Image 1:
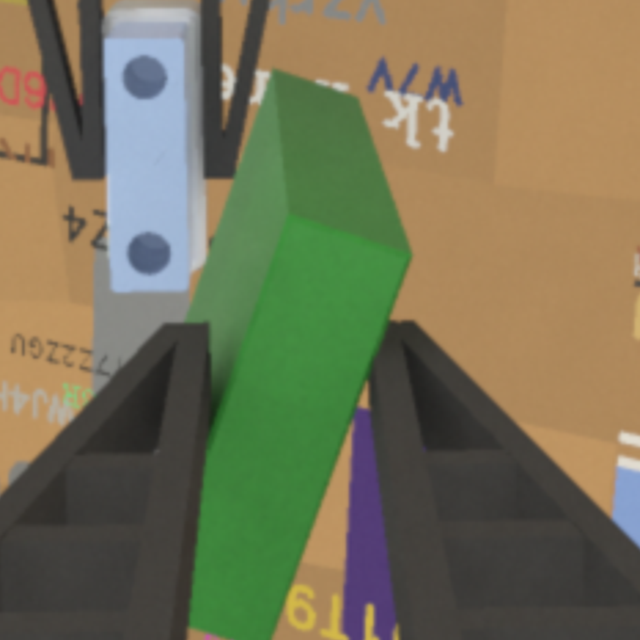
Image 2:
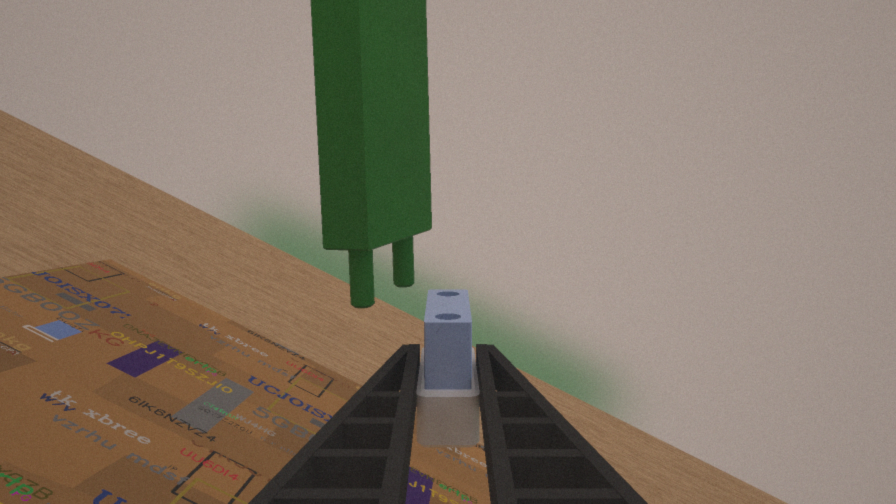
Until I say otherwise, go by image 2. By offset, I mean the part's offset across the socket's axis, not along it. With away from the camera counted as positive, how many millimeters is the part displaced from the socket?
4 mm
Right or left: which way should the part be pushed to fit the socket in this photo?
It should be pushed to the right.
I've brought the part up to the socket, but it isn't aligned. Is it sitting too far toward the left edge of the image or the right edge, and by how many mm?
The left edge, 13 mm
